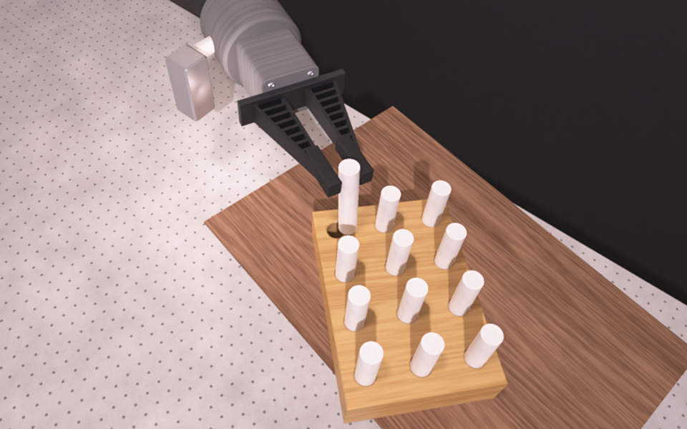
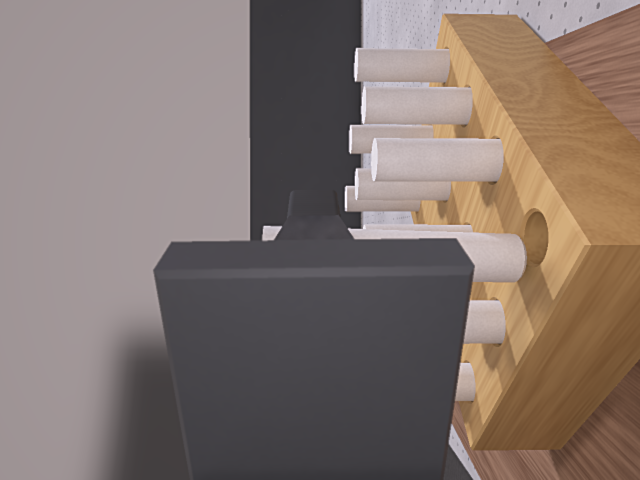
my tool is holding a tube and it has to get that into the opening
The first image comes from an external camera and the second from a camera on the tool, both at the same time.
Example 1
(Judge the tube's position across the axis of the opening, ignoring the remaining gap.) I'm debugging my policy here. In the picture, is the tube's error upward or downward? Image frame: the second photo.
Downward
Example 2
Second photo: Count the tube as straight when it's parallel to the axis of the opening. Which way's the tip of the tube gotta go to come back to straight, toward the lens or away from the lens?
Toward
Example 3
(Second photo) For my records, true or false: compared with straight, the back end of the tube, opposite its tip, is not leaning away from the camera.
True
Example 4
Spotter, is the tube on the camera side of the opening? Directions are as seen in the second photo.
No
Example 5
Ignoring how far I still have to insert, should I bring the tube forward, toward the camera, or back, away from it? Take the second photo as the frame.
I should bring it forward.
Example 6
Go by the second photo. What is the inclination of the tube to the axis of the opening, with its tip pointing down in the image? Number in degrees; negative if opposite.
+1.6
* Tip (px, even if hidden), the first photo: (347, 227)
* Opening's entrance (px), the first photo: (336, 229)
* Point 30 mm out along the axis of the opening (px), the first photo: (338, 208)
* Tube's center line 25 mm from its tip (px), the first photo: (348, 210)
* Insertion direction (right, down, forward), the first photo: [-0.06, 0.57, 0.82]
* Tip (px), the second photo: (515, 258)
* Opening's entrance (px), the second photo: (533, 237)
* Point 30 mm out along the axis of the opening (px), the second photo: (432, 237)
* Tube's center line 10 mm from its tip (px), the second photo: (484, 257)
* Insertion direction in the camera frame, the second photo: [1.00, 0.00, 0.03]
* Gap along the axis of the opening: 2.2 mm
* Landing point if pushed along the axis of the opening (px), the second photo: (522, 258)
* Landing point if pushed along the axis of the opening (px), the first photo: (347, 229)
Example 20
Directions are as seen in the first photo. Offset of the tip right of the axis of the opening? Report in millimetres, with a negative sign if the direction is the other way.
+9.1
